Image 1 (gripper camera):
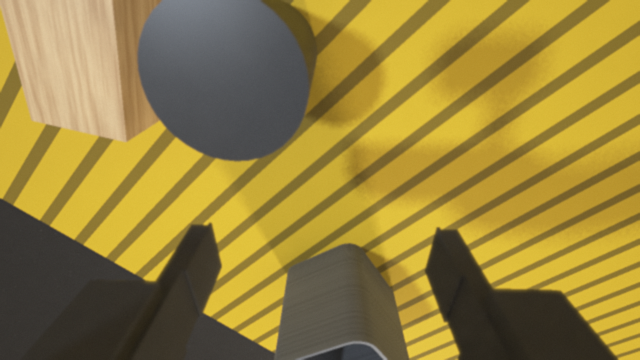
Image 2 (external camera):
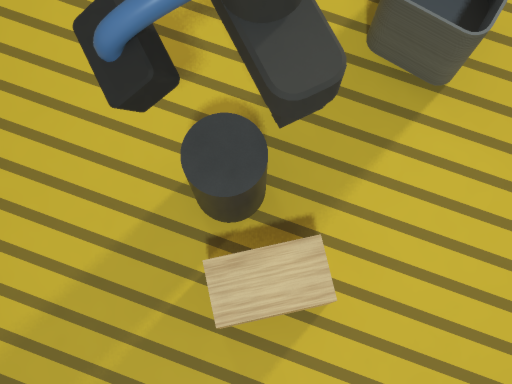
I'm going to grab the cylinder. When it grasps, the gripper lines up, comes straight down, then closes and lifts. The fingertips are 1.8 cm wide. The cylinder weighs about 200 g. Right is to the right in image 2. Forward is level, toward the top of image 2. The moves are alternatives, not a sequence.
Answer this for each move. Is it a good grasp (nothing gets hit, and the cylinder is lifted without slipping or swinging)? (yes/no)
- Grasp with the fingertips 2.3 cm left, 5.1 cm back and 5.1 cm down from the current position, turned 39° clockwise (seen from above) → yes
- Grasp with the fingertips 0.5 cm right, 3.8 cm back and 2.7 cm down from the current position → no
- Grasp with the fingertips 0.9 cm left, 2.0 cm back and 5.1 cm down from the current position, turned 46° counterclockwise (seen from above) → no
